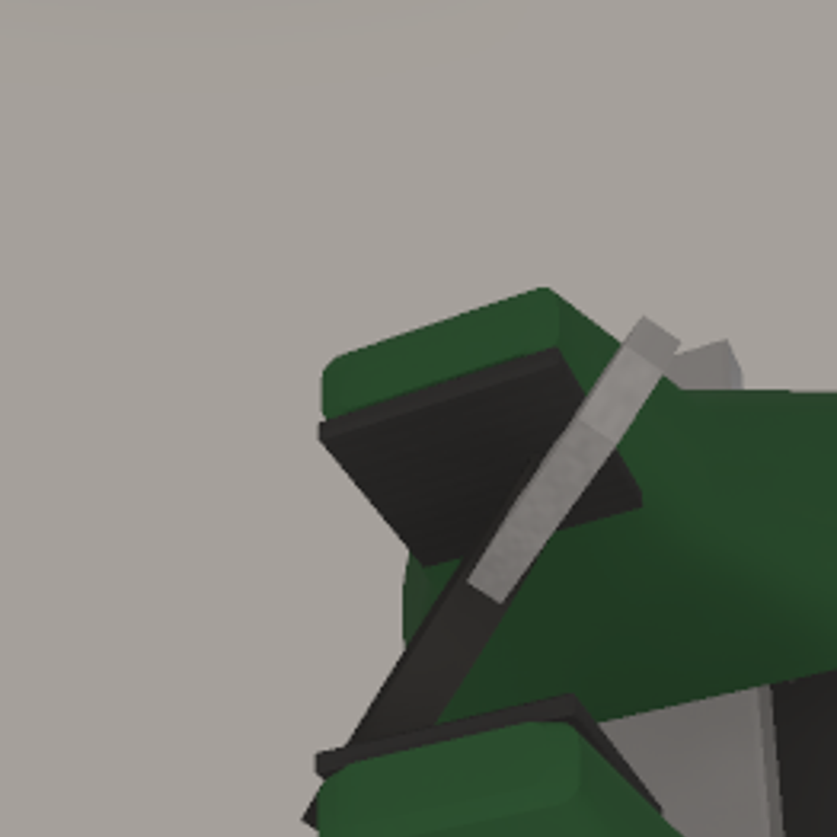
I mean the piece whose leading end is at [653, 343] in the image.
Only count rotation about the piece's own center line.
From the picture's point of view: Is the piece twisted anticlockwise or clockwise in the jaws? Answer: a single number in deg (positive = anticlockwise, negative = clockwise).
-28
